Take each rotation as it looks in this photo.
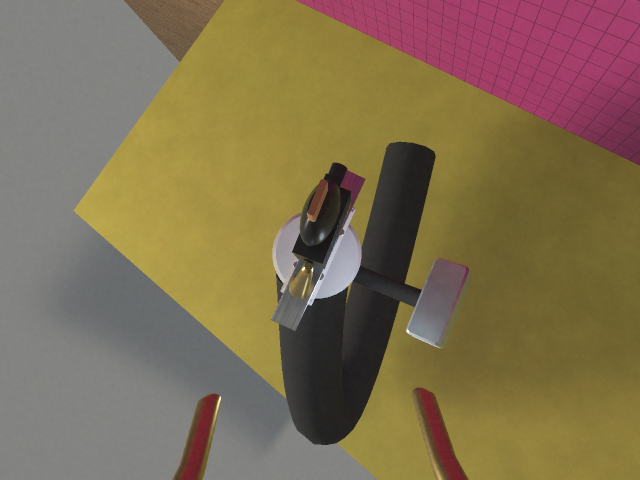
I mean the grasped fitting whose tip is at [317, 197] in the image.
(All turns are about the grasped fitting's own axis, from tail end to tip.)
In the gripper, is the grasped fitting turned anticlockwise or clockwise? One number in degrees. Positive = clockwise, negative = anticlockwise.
-3
